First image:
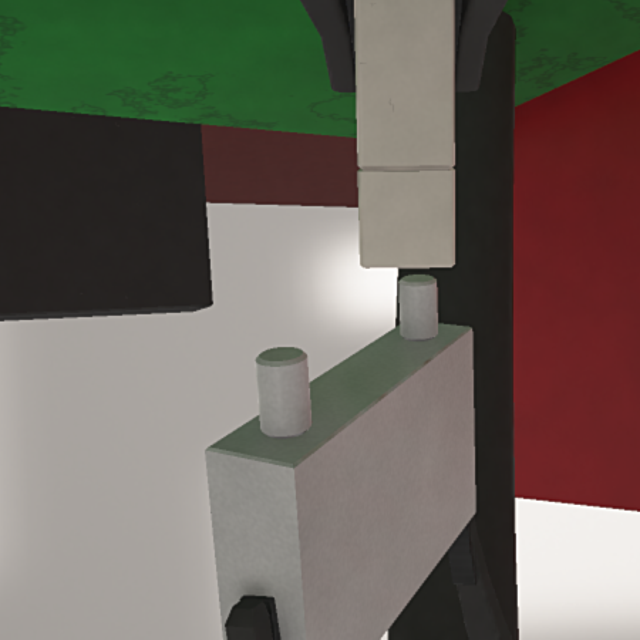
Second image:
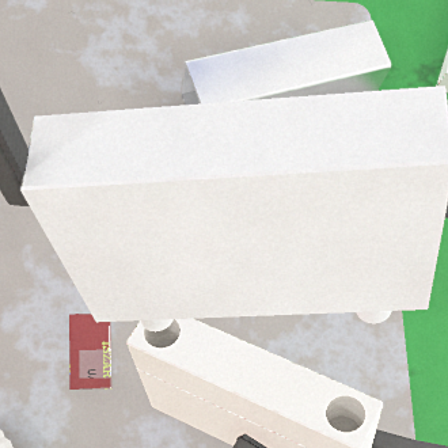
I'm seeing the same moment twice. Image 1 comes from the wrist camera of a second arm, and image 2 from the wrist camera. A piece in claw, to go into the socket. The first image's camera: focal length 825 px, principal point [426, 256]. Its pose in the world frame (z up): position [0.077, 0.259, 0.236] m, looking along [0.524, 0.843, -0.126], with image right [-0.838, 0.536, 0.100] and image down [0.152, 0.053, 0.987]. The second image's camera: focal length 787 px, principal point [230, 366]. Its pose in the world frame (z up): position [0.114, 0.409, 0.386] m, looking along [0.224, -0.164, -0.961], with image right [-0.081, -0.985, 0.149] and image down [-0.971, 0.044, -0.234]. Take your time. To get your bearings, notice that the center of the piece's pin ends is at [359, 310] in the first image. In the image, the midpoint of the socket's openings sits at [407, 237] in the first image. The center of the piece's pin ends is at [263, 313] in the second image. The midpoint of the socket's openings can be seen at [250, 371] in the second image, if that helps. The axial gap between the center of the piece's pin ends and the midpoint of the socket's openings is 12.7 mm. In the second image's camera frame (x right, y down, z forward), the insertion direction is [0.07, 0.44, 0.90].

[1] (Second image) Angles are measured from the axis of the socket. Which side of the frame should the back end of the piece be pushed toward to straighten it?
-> Right
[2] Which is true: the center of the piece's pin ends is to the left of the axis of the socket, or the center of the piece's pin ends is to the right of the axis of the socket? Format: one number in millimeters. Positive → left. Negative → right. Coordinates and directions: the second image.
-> -3.8
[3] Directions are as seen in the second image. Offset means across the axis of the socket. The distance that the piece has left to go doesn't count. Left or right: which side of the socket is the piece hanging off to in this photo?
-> right
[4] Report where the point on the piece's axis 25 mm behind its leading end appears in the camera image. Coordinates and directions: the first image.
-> [365, 444]
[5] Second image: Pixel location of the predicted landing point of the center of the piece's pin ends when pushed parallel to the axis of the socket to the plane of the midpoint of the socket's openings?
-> [265, 340]
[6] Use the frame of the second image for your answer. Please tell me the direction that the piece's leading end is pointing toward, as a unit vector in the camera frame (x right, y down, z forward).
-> [0.13, 0.44, 0.89]
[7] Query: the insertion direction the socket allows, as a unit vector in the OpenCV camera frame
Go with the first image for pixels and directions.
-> [-0.01, -0.99, -0.16]
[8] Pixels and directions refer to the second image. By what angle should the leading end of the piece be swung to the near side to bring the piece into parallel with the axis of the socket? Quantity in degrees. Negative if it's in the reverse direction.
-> -0.6
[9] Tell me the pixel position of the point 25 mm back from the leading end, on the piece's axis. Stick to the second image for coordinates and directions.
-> [251, 247]
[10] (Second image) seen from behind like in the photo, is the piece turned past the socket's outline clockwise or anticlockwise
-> anticlockwise
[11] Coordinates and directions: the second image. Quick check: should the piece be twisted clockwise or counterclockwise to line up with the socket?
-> clockwise
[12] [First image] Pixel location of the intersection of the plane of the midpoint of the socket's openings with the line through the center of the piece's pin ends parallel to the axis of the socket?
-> [357, 237]
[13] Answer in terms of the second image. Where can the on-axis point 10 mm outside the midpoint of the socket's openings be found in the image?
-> [248, 351]
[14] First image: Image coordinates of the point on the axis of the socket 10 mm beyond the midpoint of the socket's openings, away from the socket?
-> [407, 295]
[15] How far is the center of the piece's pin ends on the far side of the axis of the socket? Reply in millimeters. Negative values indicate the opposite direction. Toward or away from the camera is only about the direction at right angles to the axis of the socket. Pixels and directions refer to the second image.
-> 7.5
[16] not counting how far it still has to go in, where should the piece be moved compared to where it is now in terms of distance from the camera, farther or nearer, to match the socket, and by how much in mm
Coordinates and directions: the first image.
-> nearer, 0.8 mm
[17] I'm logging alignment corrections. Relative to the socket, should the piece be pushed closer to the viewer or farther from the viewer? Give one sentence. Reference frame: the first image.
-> It should be pushed closer to the viewer.
